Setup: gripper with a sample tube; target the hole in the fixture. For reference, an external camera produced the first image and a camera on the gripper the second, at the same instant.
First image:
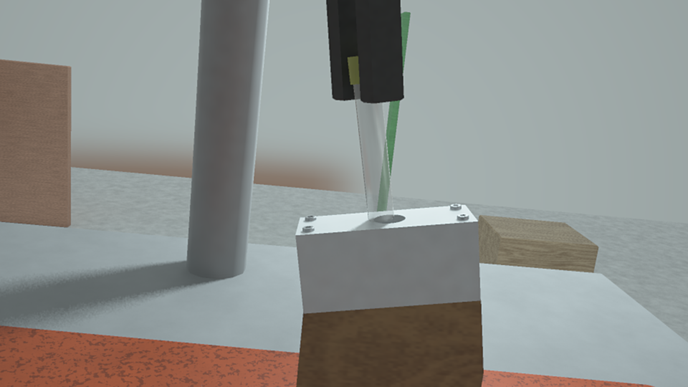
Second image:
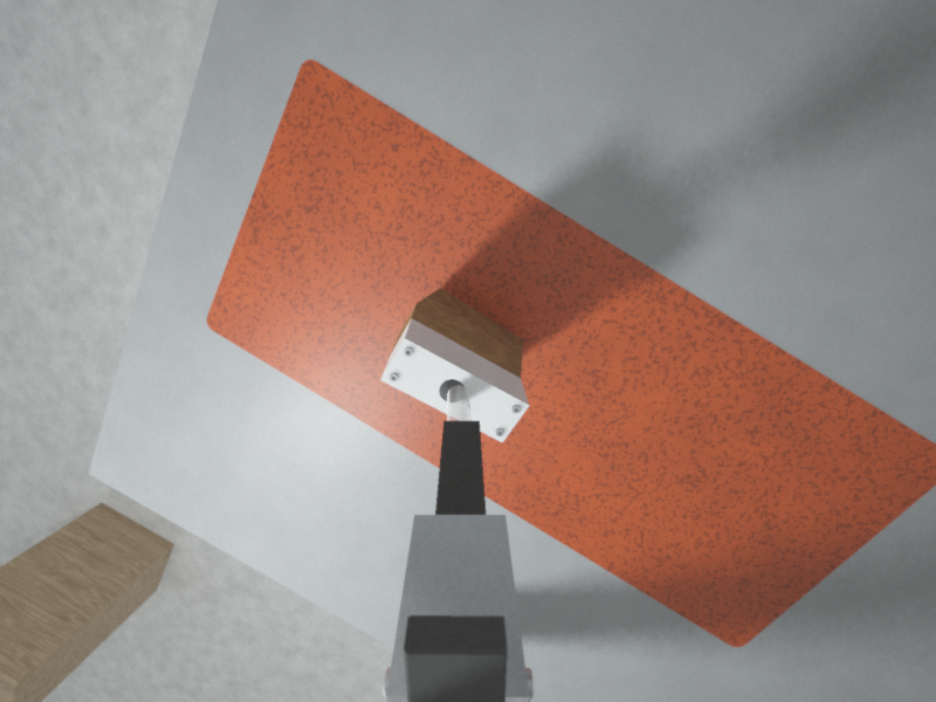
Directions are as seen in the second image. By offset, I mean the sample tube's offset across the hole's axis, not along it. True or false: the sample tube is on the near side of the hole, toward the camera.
False
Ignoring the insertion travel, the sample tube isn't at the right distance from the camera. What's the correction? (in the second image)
Bring it closer to the camera.
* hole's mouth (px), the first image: [389, 218]
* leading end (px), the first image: [381, 219]
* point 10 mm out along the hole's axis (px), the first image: [388, 198]
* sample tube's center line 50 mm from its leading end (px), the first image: [369, 111]
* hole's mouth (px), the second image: [452, 391]
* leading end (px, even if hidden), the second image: [458, 393]
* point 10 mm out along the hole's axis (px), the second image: [451, 399]
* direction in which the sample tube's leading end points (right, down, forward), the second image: [-0.02, -0.40, 0.92]
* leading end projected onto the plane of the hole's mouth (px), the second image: [458, 393]
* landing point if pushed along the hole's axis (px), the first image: [381, 219]
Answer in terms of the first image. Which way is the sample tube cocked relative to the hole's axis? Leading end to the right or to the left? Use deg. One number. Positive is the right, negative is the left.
2
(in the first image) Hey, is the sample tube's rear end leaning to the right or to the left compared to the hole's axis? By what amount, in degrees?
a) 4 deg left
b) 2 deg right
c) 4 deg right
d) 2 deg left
d
